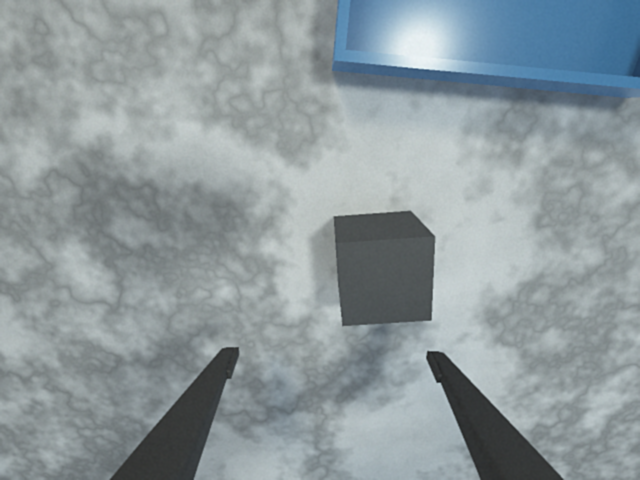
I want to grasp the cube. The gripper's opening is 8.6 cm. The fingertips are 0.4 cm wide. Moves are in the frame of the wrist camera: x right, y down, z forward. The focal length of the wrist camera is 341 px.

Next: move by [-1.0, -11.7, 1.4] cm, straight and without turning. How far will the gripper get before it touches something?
About 1.9 cm
